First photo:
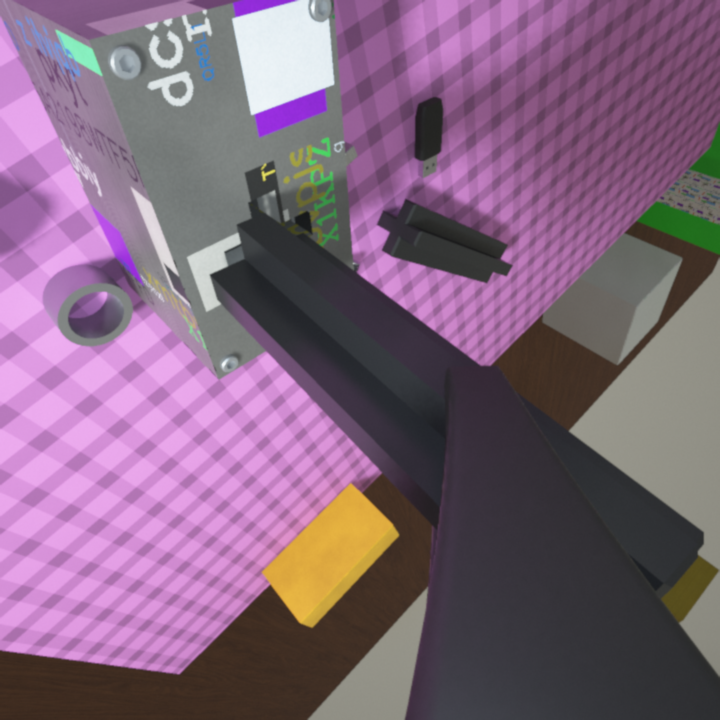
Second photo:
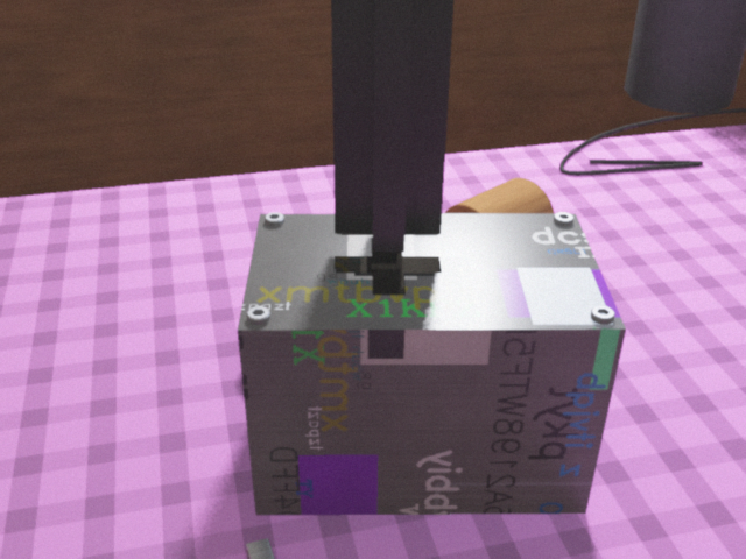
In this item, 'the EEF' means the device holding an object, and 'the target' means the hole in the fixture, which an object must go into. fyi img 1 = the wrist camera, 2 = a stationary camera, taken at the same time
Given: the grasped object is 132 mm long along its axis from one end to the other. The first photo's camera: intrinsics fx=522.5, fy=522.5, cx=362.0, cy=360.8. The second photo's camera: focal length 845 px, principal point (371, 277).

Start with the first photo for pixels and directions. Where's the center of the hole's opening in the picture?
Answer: (271, 242)
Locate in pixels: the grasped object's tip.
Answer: (259, 263)
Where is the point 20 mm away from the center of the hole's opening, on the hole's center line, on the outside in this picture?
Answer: (308, 269)
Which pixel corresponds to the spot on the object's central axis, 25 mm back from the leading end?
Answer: (303, 302)
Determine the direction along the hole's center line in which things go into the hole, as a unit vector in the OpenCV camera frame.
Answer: [-0.66, -0.53, 0.53]
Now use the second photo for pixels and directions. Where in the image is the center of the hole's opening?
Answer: (387, 264)
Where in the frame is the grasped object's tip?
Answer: (387, 230)
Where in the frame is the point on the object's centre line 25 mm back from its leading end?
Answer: (389, 156)
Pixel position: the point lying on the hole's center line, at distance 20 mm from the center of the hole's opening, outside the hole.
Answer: (388, 208)
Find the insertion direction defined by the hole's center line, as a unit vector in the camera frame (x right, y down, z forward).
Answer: [-0.01, 0.83, 0.55]
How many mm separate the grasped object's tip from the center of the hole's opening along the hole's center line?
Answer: 6.9 mm
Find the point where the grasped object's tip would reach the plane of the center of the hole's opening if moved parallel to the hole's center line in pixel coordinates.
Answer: (387, 248)
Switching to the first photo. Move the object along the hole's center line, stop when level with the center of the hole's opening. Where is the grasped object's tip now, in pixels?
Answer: (246, 254)
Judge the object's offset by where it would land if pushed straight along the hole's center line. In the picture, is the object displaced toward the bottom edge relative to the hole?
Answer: Yes
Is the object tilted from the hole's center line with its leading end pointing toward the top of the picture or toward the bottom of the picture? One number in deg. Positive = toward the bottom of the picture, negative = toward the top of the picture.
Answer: -3
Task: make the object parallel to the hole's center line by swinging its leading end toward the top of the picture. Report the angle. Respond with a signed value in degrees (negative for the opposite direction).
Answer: -3
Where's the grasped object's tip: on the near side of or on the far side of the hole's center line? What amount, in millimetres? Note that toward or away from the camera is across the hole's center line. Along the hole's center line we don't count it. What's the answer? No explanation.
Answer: Near side, 5.4 mm
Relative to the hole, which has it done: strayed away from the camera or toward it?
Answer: toward
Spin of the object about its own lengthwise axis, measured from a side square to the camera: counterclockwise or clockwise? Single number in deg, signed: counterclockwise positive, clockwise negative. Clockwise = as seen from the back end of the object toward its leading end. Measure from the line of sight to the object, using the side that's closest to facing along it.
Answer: -30
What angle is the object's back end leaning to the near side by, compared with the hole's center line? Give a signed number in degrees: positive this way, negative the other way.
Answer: +2
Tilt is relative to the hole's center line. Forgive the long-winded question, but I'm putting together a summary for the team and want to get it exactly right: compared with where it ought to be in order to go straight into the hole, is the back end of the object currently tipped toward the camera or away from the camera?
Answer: Toward
